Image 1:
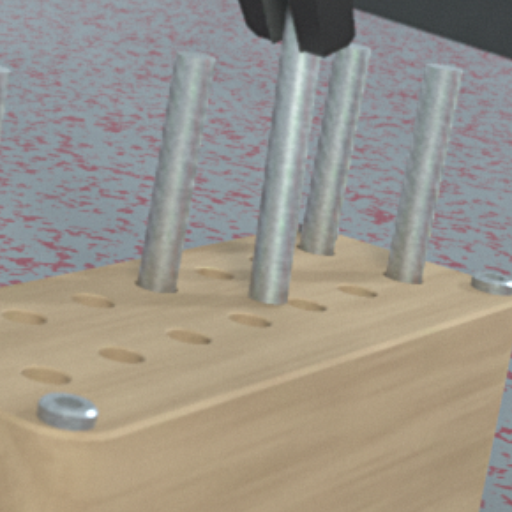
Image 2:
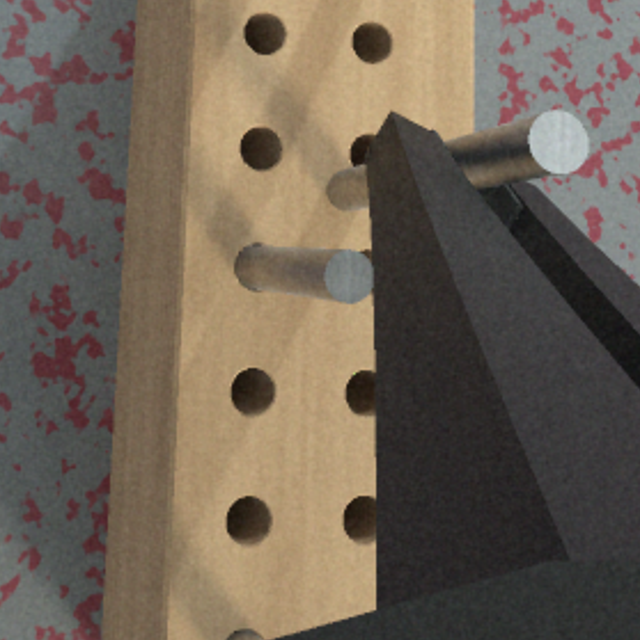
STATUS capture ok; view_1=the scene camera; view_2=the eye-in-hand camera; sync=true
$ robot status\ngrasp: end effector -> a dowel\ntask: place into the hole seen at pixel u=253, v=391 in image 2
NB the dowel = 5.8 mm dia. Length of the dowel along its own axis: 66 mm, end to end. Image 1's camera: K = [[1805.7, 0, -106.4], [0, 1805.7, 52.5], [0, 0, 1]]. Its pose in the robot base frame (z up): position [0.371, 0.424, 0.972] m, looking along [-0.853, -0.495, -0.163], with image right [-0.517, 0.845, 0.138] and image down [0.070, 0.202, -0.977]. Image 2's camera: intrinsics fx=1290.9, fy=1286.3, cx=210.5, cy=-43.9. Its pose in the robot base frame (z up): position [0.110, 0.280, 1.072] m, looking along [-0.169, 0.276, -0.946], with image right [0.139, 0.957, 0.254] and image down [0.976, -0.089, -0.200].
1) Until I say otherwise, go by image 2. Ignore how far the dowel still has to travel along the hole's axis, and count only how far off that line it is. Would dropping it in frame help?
Yes
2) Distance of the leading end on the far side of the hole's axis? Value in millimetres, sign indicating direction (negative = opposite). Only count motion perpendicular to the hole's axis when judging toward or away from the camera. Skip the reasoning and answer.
10
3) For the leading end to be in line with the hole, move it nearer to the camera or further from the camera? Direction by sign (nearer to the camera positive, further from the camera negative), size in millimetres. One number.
10
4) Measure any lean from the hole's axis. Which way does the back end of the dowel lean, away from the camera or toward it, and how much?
Toward the camera, 4 degrees.
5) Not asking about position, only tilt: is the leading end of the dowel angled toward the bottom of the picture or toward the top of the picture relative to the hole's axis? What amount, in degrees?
down, 2 degrees
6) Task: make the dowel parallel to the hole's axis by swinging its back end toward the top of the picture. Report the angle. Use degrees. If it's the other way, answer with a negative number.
-2
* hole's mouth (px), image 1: [93, 300]
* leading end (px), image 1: [267, 299]
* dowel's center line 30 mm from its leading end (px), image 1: [294, 101]
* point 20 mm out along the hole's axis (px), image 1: [115, 165]
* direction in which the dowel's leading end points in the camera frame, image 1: [-0.11, 0.99, 0.09]
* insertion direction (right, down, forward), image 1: [-0.14, 0.98, 0.16]
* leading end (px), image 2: [346, 190]
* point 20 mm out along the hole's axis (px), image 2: [301, 411]
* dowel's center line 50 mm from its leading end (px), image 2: [487, 158]
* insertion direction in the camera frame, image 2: [-0.25, 0.20, 0.95]
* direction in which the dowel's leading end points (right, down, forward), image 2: [-0.19, 0.24, 0.95]
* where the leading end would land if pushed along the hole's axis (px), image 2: [346, 190]
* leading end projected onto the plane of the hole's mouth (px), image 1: [267, 301]
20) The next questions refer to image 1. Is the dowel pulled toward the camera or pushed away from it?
pushed
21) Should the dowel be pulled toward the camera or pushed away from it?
pulled
